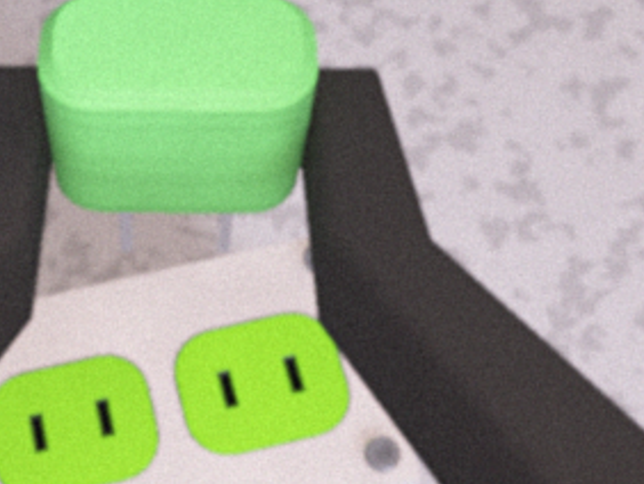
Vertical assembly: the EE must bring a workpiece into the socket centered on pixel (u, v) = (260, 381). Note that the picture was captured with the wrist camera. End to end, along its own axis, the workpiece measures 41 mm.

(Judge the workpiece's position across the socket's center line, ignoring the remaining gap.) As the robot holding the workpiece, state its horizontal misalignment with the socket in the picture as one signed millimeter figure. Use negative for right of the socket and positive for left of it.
+12.8 mm
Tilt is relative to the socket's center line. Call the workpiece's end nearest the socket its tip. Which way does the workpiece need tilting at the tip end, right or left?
Right
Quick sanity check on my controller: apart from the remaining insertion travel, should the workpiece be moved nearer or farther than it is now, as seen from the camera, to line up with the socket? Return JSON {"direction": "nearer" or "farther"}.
{"direction": "farther"}
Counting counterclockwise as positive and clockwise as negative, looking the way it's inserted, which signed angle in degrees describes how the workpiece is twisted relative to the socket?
-14°
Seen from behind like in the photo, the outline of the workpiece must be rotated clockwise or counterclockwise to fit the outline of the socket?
counterclockwise
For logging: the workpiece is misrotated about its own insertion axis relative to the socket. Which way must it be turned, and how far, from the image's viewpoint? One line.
counterclockwise 14 degrees
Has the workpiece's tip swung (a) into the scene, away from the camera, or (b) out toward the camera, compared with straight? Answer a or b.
b
